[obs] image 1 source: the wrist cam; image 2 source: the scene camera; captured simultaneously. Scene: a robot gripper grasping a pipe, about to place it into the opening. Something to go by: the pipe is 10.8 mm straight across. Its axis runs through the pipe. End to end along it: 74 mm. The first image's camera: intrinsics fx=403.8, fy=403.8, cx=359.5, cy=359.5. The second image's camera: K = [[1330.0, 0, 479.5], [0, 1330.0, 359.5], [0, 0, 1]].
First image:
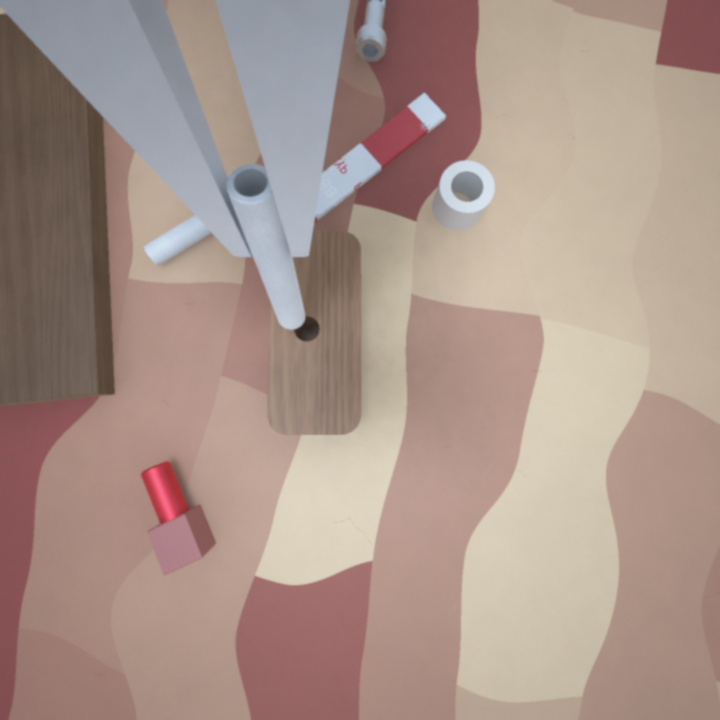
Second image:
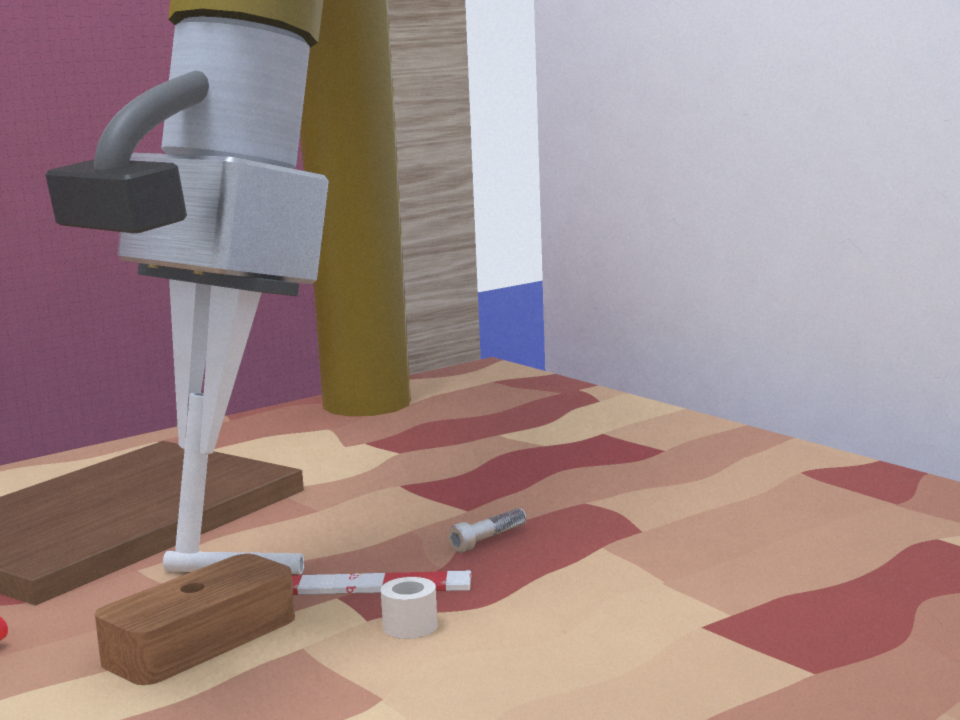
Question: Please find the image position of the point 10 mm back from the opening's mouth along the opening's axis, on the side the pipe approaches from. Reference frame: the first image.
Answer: [303, 324]
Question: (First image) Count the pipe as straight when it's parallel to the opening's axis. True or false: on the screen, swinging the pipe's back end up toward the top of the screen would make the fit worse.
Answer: True
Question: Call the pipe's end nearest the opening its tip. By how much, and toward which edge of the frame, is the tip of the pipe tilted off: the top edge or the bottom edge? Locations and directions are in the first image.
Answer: 11° toward the bottom edge
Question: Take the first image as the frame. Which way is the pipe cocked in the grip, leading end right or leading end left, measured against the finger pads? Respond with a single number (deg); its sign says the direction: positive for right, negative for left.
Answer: -2
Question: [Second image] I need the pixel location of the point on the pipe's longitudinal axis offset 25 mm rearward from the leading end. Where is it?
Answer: [192, 498]
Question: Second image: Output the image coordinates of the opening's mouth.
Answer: [192, 588]
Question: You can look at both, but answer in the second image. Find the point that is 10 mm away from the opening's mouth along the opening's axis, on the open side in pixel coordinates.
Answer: [190, 568]
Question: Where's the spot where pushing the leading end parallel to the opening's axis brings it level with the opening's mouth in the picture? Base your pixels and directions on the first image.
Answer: [298, 324]
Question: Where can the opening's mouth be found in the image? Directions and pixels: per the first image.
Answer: [306, 328]
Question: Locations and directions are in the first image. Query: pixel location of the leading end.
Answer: [291, 316]
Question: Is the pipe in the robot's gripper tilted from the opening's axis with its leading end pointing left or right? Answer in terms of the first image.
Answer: left
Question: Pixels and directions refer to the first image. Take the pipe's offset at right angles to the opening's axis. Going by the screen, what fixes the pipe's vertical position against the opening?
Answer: Bring it lower
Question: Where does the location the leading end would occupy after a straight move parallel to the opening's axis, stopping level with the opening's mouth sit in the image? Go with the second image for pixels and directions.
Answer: [190, 584]
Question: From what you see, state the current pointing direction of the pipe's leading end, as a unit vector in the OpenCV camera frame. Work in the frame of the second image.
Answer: [-0.12, 0.99, 0.12]
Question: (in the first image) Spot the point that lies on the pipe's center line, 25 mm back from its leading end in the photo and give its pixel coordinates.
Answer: [282, 287]
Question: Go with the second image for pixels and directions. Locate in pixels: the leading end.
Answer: [187, 550]
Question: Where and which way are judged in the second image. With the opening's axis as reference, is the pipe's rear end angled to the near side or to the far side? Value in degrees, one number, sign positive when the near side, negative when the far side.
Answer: -5
